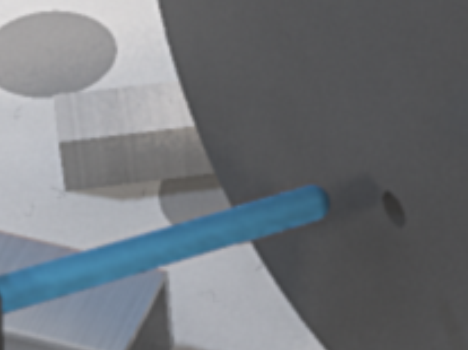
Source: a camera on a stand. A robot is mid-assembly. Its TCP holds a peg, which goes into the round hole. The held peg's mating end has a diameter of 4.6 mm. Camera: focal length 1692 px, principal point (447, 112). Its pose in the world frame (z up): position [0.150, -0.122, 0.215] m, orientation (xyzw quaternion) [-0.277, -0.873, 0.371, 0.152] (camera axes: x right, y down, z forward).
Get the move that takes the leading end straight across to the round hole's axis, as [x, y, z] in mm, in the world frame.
[0.0, 0.6, -7.5]
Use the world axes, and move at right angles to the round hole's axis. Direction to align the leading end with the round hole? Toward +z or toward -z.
-z
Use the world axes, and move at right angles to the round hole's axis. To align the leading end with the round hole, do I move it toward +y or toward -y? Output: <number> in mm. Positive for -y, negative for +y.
-0.6
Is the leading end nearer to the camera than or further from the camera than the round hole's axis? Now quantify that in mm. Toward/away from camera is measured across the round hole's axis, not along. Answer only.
nearer, 5.5 mm
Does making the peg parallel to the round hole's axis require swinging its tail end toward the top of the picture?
no
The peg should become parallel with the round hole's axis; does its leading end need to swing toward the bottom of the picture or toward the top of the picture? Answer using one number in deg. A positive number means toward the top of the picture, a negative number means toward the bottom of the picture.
8
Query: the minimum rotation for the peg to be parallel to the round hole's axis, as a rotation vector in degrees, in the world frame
[0, 5, 6]
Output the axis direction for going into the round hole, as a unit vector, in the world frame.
[-1.00, 0.00, 0.00]
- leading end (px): (328, 198)
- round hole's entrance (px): (393, 209)
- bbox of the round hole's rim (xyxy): [382, 191, 405, 227]
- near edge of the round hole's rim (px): (401, 205)
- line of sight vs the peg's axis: 67°
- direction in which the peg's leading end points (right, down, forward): [0.85, -0.24, 0.47]
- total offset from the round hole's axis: 7.5 mm
